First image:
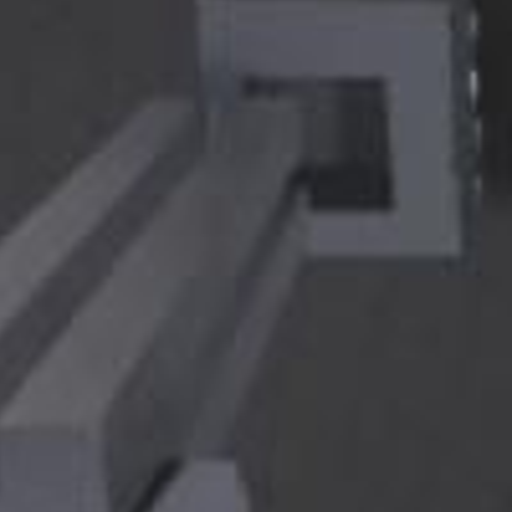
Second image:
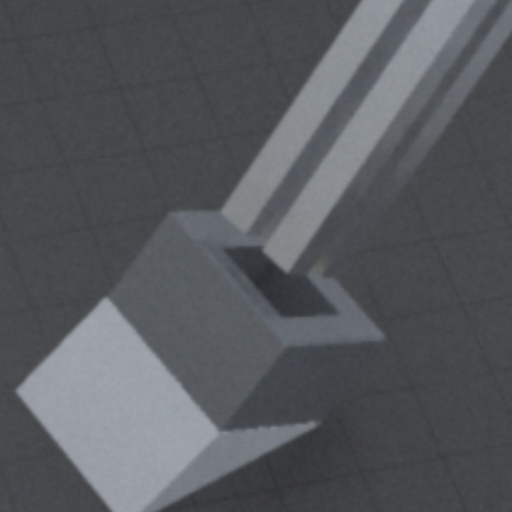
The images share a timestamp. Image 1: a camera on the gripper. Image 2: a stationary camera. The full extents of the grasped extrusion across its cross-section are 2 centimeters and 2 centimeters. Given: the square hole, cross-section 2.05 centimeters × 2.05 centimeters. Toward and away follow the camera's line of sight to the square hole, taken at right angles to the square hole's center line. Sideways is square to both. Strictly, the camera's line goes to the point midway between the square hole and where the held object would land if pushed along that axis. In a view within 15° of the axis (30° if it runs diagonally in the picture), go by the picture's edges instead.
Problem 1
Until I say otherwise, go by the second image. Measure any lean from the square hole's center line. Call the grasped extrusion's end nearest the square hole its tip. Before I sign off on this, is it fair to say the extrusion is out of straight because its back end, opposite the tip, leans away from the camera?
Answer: Yes
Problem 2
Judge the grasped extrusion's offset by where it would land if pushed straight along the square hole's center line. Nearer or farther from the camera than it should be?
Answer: nearer
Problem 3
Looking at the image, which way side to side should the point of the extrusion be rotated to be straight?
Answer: Left
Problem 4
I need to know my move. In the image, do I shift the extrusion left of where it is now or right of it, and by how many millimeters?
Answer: Right of it, 4 mm
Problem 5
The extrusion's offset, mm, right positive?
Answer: -4 mm
